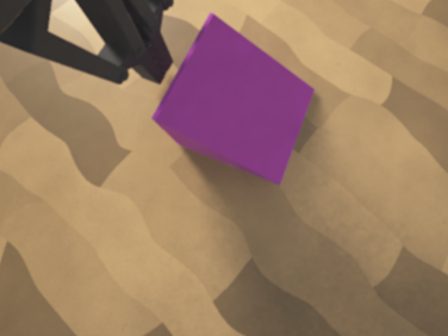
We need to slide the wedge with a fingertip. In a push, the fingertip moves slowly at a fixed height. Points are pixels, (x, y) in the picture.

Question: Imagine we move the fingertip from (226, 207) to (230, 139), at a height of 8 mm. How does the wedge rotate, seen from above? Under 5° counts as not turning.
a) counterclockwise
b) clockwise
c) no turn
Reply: c
